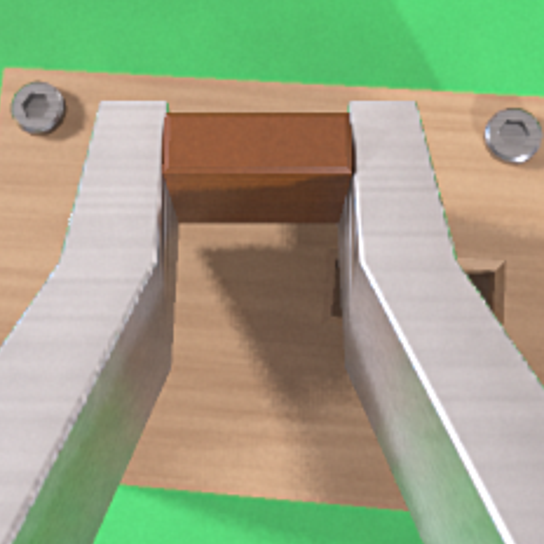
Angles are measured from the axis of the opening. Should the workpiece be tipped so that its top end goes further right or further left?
left
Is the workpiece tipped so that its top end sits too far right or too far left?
right
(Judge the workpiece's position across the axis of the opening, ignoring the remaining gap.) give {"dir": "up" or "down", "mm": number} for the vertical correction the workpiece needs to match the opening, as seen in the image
{"dir": "down", "mm": 10.2}
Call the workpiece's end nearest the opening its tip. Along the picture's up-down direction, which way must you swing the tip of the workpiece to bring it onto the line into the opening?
Upward
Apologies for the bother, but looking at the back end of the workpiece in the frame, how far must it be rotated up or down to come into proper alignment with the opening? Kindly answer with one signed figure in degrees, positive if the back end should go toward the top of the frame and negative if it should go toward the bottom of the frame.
-3°
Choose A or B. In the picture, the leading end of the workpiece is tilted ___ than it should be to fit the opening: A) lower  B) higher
A
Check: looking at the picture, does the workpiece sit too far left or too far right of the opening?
Too far left
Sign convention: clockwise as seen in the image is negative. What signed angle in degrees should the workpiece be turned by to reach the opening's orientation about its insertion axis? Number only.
-5
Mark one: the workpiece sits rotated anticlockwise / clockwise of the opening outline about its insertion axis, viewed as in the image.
anticlockwise
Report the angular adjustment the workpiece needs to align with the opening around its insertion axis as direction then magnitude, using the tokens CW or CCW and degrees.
CW 5
